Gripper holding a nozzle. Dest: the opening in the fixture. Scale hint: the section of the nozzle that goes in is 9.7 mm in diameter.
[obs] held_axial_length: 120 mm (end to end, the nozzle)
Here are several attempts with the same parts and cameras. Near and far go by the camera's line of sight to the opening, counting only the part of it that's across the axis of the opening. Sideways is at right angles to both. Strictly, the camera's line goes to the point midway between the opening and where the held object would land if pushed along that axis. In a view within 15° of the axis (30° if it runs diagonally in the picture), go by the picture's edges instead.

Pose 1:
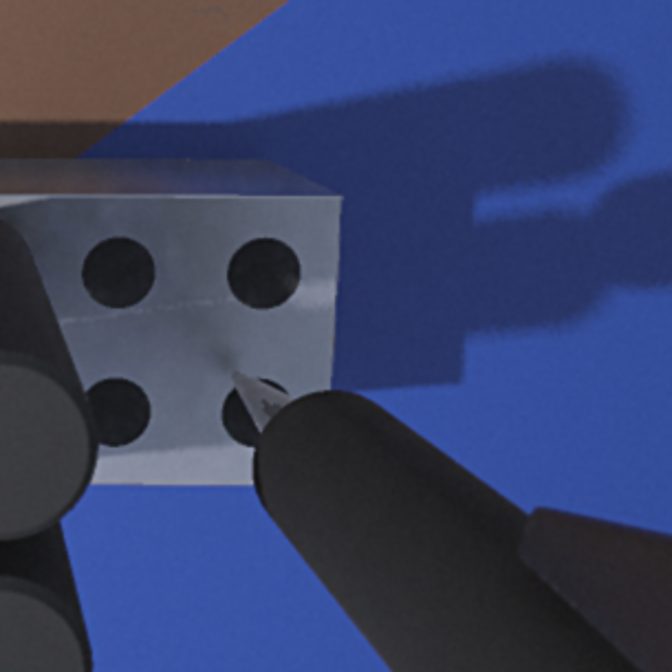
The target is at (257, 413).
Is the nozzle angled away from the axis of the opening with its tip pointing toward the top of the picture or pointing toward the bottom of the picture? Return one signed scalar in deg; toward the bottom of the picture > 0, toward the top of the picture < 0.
3.0
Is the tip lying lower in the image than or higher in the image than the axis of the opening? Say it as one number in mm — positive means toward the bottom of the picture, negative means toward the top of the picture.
-6.2
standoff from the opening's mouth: 2.9 mm

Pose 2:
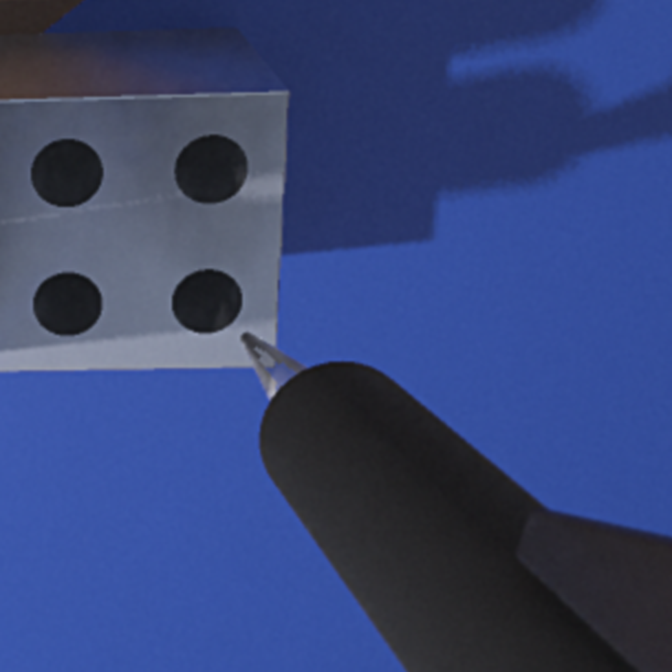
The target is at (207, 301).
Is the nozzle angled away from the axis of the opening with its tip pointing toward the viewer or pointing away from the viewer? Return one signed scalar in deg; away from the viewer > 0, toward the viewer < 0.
8.8
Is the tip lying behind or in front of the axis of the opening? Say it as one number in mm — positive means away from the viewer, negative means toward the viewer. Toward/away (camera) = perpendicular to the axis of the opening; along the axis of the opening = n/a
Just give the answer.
2.5
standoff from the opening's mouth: 10.9 mm

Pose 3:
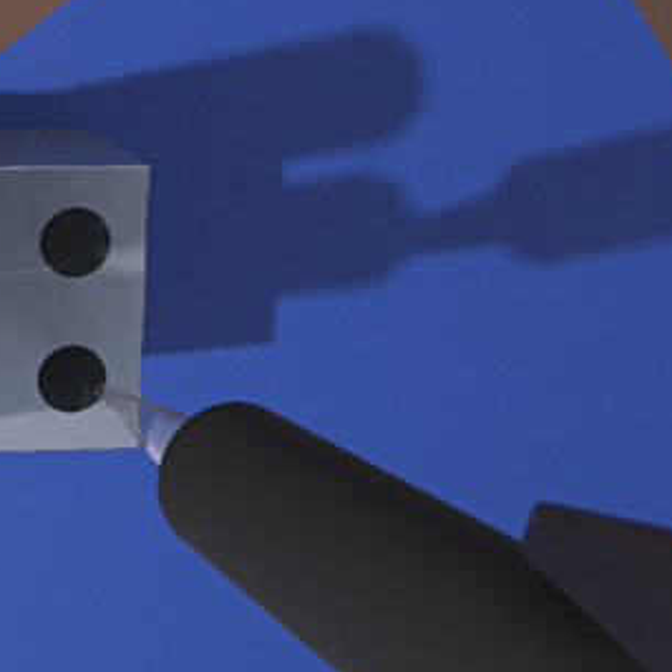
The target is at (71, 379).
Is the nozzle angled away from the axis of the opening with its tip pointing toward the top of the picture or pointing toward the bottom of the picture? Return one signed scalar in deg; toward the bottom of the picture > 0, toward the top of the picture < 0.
5.0
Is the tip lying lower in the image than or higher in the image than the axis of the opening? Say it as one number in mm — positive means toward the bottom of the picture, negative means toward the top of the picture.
-1.3
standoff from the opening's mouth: 9.6 mm

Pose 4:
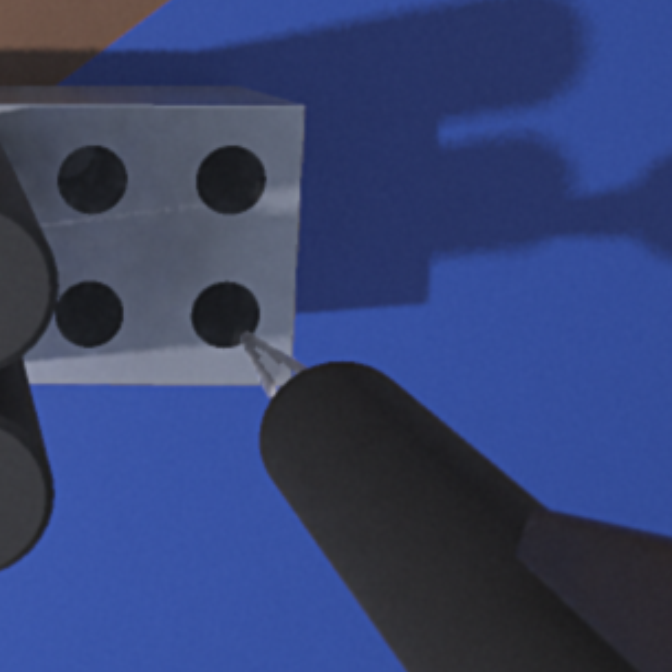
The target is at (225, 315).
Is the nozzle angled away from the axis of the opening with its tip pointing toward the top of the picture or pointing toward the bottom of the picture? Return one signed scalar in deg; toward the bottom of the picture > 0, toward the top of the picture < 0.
0.0
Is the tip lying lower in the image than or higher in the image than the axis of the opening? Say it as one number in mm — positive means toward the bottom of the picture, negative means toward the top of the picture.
0.0
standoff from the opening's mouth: 14.4 mm

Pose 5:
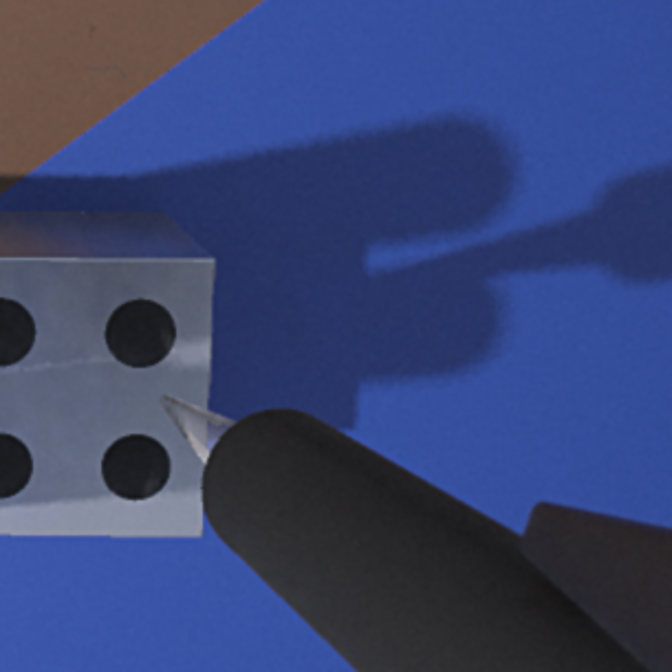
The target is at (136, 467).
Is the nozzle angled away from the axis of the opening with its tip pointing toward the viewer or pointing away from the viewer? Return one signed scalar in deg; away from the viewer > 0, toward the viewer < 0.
1.2
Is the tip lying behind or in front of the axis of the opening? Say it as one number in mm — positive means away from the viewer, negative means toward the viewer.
-10.5
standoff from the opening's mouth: 8.8 mm

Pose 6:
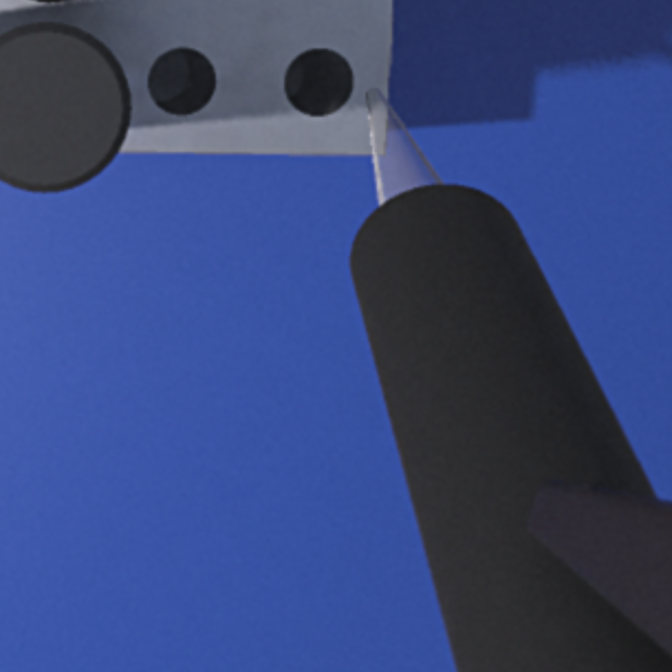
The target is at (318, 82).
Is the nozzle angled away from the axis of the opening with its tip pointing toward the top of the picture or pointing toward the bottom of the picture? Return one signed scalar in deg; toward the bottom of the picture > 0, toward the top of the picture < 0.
-20.3
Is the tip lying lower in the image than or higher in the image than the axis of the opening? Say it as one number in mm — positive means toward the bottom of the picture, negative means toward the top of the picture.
0.5
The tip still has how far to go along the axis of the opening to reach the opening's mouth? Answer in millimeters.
Unclear from nearly end-on: probably 14 to 37 mm. A side view would help.

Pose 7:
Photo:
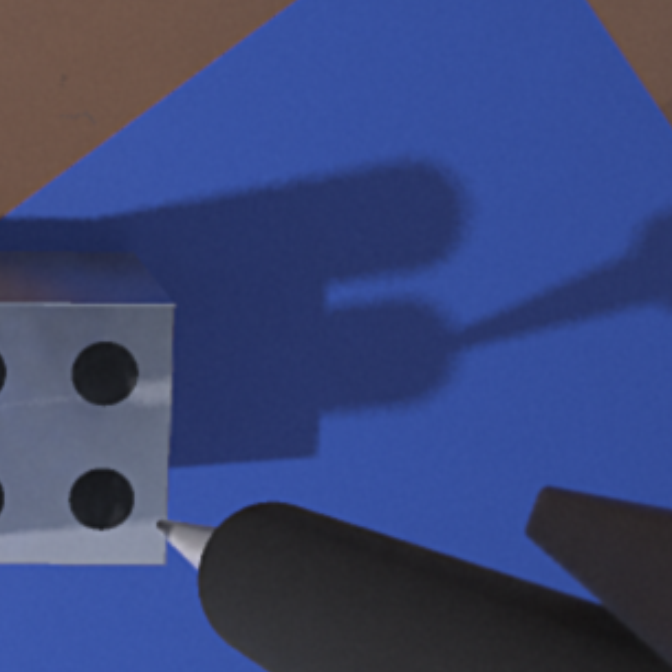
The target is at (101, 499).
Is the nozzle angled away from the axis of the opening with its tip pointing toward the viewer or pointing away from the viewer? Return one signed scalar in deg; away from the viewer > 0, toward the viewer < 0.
11.0
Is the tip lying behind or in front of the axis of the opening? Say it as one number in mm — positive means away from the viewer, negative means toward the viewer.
-2.2
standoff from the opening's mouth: 22.5 mm

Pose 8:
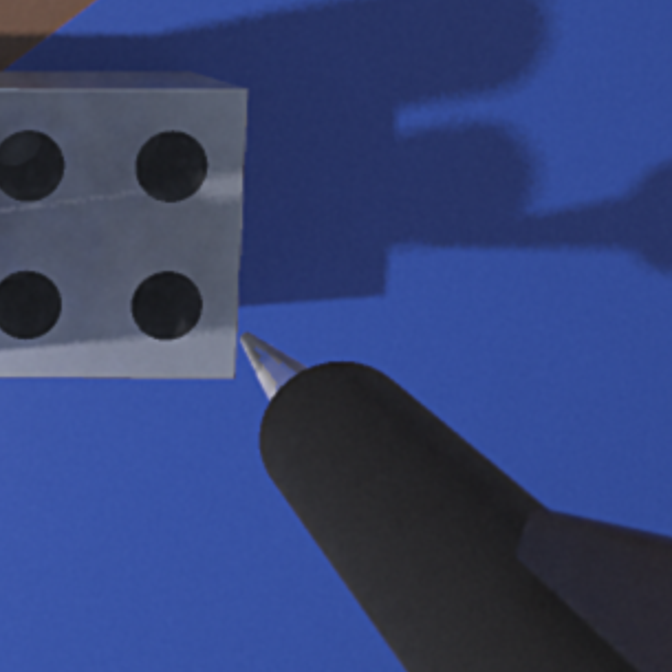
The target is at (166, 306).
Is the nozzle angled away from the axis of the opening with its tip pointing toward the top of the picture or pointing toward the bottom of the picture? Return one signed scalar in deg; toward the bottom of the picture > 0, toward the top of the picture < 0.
0.1
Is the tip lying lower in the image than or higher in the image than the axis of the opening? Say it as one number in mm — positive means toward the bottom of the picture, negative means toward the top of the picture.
2.8
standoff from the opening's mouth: 8.0 mm
